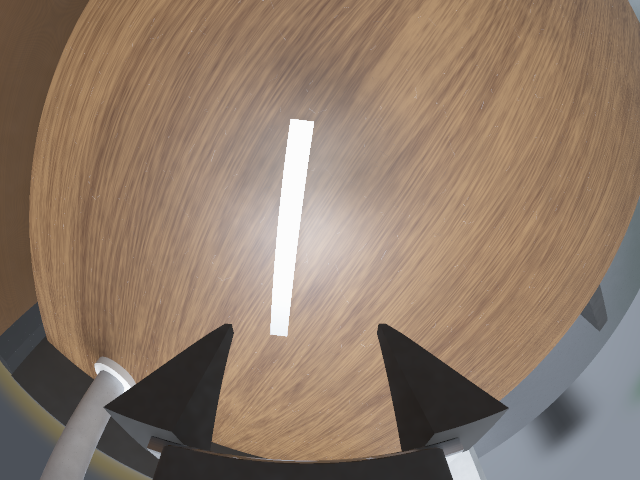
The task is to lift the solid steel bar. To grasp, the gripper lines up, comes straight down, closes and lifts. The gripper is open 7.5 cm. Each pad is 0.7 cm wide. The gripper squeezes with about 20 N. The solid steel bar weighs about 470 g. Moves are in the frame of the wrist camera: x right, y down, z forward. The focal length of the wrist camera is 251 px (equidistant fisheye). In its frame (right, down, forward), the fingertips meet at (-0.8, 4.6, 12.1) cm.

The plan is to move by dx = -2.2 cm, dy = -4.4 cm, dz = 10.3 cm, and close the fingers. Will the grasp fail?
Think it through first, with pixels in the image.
Open fingertips: (246, 242) and (329, 241)
Their height above the table: 0.6 cm
Way in: clear.
The fingers overlap it by 1.0 cm from their tips.
Width at the pads: 1.9 cm
Once gripped, the pads press on it about 5° from head-on.
Weight: about 470 g
Center of mass: (287, 242), 0.1 cm horizontally from the middle of where it's gripped
The pads can hold that.
Answer: No

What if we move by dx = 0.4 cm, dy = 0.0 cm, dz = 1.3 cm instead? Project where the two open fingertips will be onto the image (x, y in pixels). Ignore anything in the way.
(247, 321) and (379, 319)

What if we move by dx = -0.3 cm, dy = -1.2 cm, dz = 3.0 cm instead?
(243, 293) and (363, 293)

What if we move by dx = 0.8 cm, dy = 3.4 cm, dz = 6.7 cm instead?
(273, 340) and (367, 338)

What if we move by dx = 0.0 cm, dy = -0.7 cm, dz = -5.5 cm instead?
(177, 360) and (416, 363)
